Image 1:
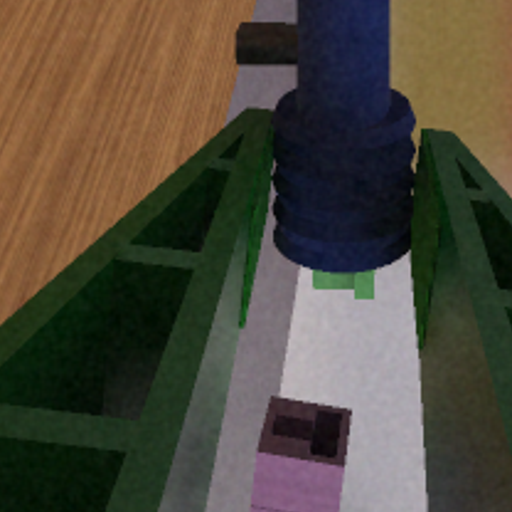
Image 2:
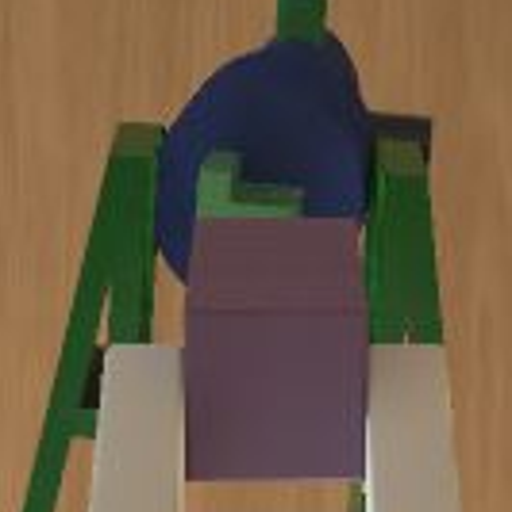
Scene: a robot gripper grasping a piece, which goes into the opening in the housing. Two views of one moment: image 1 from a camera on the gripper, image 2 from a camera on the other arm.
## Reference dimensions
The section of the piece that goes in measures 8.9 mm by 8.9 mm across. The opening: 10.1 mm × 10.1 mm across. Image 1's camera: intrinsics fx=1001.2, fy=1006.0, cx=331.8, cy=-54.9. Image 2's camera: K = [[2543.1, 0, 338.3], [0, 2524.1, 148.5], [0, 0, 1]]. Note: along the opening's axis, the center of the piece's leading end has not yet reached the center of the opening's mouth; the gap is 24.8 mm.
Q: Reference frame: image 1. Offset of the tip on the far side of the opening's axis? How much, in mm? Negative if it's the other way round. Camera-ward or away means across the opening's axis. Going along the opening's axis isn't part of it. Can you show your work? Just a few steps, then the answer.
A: Image 1: tip at (343, 283), opening at (306, 429)
Image 2: tip at (244, 220), opening at (275, 294)
Let g be the gap along the axis, d the offset away from image 1's camera, and s the offset to the right in image 1
s ≈ 2.8 mm
In image 1 it looks 19.6 mm out along the axis: 0.8 g + 0.6 d - 0.01 s = 19.6
In image 2 it looks 6.7 mm out along the axis: 0.28 g + 0.96 d + 0.03 s = 6.7
Solving: g = 24.8 mm, d = -0.3 mm
Answer: -0.3
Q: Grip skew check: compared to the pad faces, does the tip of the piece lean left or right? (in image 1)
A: Right
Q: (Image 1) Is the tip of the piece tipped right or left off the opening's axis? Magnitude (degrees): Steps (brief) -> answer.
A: Tip at (343, 283)
30 mm back along its center line: (343, 86)
If it were straight, that would be at (368, 88)
The difference has a component of 25.7 px left
At about 7.14 px/mm, that's 25.7 / 7.14 = 3.6 mm
Its back end leans asin(3.6 / 30) = 7° that way, so its tip points right
Answer: Right, 7°
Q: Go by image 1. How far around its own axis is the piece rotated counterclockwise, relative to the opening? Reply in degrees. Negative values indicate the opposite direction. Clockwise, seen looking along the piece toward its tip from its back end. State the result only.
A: 4
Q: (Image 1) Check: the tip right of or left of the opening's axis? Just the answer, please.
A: Right
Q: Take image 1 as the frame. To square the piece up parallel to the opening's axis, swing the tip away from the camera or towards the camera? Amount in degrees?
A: 0°
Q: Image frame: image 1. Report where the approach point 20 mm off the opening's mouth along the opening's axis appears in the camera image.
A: (321, 309)
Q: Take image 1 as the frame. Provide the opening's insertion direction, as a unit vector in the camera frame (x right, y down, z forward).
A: [-0.12, 0.97, 0.20]
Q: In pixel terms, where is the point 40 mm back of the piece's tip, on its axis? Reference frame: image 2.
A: (294, 128)
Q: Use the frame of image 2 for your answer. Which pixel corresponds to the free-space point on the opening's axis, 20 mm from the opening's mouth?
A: (275, 232)
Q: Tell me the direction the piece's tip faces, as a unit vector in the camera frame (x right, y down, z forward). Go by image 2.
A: [-0.10, 0.22, -0.97]
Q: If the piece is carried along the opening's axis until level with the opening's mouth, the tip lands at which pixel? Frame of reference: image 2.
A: (240, 296)
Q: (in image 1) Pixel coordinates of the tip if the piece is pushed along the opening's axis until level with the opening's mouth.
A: (324, 433)
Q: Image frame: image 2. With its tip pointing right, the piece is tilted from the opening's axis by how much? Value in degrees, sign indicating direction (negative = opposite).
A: -7
